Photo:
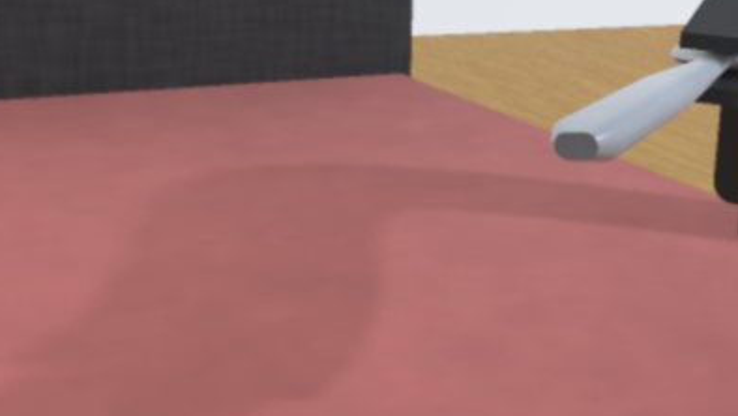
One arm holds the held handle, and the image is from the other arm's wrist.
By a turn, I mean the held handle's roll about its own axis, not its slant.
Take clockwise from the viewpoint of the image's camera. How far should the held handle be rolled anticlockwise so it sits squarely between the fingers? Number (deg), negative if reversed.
-7

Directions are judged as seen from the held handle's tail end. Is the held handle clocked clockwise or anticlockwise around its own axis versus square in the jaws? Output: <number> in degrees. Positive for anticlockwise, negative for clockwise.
-7
